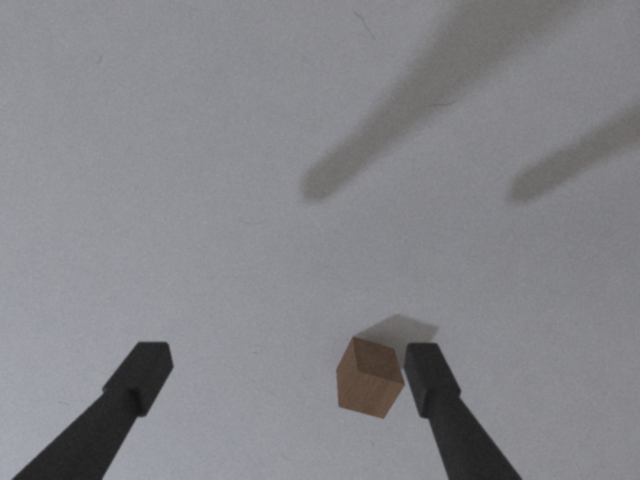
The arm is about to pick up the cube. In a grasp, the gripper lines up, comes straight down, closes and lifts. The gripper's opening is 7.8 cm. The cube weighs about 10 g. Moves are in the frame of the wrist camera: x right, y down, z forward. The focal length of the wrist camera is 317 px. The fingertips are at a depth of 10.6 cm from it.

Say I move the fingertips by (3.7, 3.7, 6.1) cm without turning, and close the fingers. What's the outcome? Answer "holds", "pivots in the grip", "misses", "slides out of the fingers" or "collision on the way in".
holds

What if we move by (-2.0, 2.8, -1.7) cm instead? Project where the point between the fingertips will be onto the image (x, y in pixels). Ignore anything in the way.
(213, 473)

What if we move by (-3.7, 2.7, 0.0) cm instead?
(178, 436)
